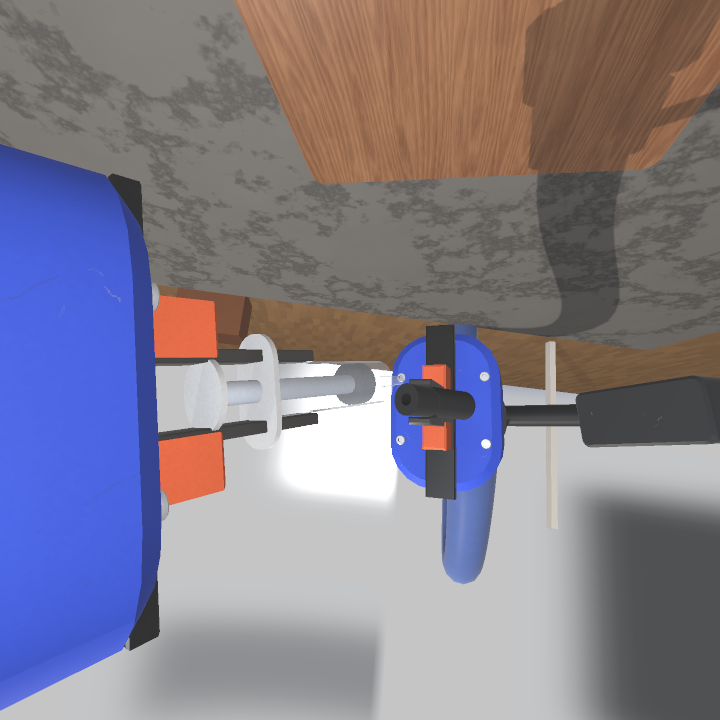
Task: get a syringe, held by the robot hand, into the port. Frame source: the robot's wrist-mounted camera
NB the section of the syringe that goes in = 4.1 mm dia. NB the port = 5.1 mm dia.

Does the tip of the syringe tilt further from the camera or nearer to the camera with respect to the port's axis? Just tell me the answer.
Further
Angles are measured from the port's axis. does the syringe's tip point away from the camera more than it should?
yes
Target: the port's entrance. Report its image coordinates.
(406, 399)
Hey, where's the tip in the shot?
(400, 380)
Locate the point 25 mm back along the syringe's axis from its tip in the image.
(357, 383)
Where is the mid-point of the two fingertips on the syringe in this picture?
(306, 387)
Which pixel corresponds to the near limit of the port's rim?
(410, 400)
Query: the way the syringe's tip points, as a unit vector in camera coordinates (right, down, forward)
[0.67, 0.00, 0.74]
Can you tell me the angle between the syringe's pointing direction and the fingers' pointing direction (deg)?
0
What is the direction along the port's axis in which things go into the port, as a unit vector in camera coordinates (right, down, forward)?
[0.77, 0.15, 0.63]
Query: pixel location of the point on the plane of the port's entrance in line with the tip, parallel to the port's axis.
(409, 381)
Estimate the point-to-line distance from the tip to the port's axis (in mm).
7
